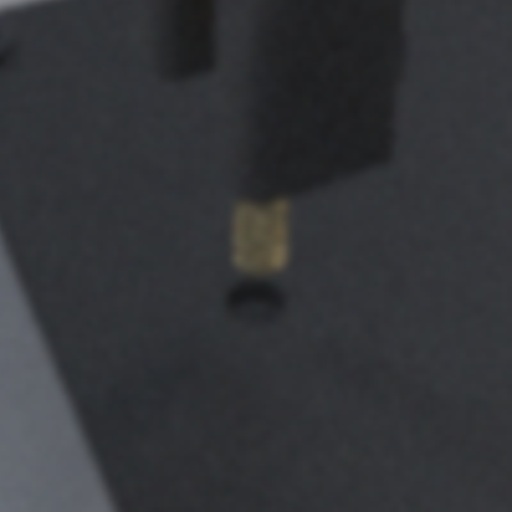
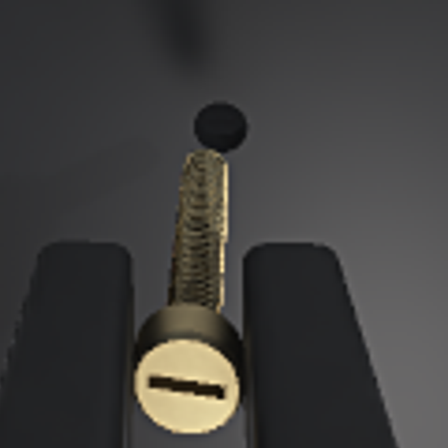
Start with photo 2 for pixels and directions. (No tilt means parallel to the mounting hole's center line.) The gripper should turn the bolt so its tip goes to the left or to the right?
So the tip goes to the left.
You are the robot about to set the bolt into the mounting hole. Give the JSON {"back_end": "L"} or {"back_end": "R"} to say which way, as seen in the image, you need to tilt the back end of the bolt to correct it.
{"back_end": "R"}
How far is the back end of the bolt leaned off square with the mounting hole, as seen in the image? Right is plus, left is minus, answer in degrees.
-2°
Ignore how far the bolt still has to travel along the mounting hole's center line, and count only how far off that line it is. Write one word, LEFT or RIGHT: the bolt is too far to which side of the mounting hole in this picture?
LEFT
